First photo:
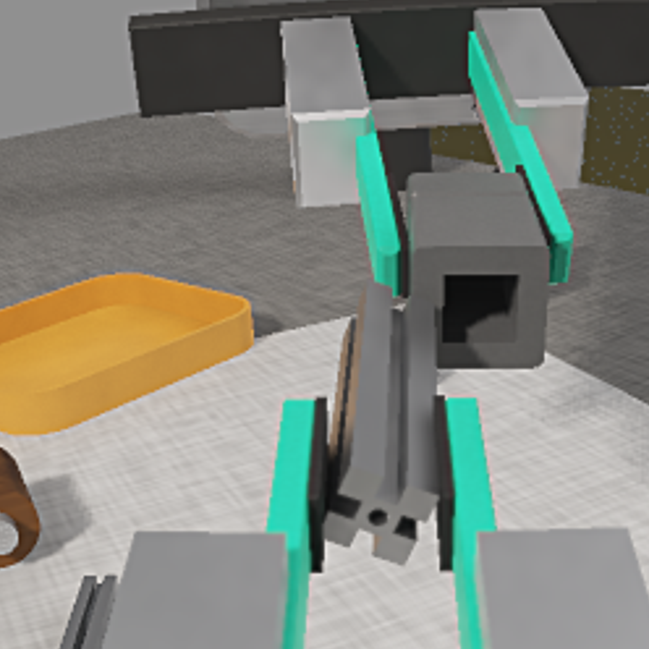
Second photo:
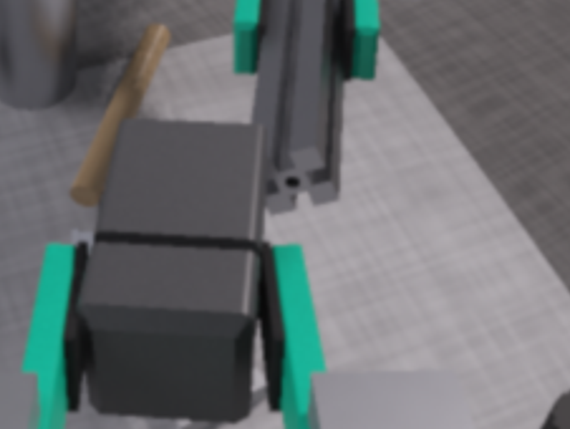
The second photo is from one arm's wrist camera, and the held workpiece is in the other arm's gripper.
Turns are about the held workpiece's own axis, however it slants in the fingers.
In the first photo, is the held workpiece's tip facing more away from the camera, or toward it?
Away

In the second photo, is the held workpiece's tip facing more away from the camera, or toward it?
Toward

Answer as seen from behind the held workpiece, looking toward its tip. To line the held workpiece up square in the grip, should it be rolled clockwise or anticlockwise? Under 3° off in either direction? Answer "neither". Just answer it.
Anticlockwise
